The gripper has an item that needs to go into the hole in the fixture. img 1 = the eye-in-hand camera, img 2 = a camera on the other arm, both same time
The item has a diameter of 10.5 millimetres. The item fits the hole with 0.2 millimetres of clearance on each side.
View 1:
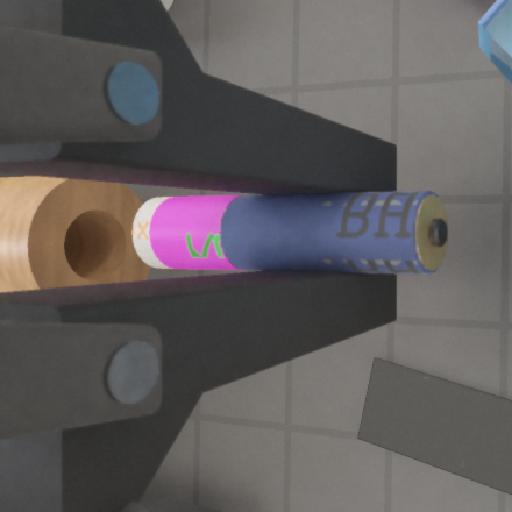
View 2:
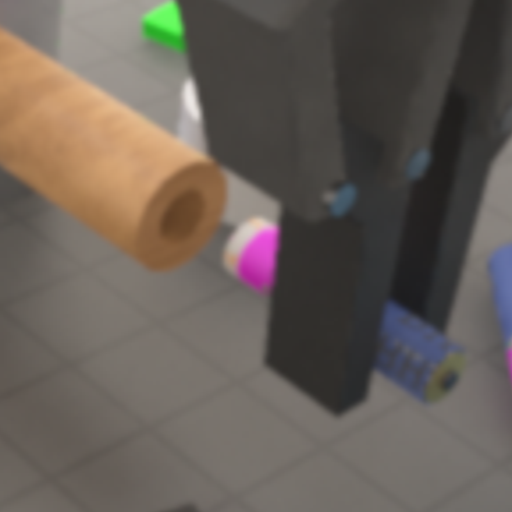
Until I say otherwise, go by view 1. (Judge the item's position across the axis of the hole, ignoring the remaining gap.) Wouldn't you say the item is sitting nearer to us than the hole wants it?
Yes
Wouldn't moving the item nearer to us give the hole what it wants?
No
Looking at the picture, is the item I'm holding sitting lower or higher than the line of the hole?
higher
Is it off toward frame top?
Yes
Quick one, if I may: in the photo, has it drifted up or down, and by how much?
Up, 2 mm
